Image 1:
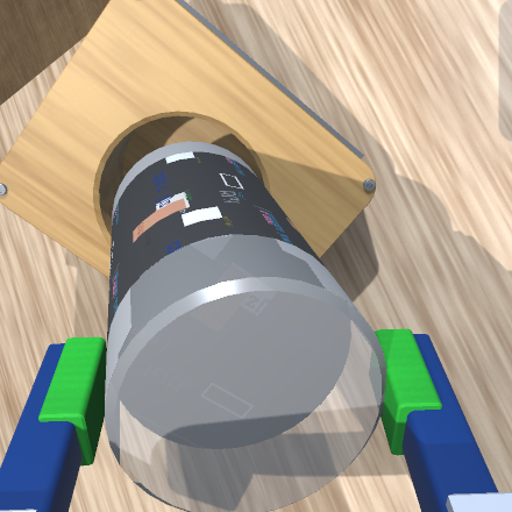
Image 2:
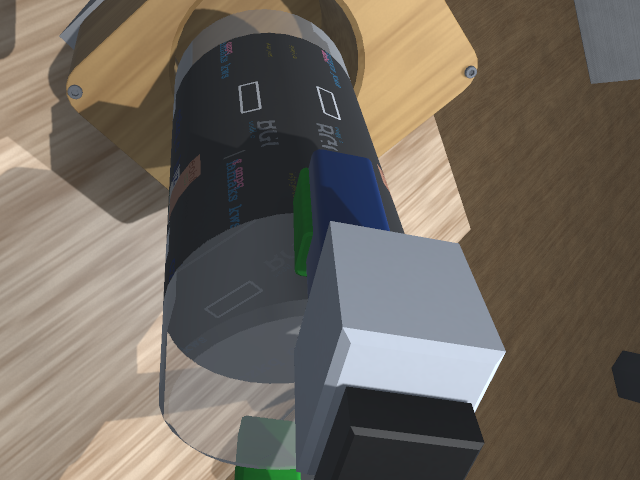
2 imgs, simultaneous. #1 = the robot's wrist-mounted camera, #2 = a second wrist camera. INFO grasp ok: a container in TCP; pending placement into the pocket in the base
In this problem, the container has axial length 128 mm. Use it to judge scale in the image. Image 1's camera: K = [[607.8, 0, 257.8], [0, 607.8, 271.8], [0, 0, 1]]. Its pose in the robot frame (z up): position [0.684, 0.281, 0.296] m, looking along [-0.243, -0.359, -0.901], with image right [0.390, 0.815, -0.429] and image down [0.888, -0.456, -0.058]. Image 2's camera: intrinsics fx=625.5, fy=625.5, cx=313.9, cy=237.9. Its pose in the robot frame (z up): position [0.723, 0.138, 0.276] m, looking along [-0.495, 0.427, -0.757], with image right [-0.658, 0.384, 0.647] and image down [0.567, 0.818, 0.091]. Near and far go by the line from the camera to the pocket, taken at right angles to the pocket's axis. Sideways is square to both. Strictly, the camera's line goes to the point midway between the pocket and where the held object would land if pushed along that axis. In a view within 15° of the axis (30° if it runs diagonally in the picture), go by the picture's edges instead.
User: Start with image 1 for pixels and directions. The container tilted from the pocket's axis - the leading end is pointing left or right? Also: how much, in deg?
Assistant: 10 degrees left
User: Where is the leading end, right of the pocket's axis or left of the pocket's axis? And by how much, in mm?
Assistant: 5 mm right
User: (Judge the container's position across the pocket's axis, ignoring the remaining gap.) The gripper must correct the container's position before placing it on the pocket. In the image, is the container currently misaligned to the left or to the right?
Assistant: To the right
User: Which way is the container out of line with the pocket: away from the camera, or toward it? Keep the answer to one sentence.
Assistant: It is out of line away from the camera.
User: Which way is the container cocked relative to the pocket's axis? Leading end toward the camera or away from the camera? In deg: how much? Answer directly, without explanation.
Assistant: 1 degree toward
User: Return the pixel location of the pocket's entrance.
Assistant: [182, 202]
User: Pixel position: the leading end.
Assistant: [191, 217]
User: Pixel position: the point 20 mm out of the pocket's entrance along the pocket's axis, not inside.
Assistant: [178, 215]
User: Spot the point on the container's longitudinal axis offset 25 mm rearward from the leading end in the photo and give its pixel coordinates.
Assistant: [198, 239]
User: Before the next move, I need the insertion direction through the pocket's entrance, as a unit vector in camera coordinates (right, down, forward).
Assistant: [-0.04, -0.35, 0.93]
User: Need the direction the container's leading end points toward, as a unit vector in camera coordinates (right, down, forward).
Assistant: [-0.20, -0.40, 0.89]
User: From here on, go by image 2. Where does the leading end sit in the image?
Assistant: [262, 90]
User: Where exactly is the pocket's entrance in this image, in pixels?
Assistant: [270, 72]
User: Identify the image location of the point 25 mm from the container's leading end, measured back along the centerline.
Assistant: [268, 129]
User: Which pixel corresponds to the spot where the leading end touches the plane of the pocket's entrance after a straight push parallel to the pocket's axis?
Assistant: [258, 81]
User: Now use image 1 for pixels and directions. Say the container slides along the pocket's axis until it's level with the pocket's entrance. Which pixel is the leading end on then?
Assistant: [192, 211]
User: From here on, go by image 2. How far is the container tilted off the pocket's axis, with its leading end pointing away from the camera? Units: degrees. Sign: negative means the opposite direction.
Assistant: -6
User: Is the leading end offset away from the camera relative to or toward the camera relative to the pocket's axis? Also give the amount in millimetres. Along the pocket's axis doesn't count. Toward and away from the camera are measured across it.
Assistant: 1 mm away
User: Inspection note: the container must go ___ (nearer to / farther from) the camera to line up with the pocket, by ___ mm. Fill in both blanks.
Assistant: Nearer to, 1 mm
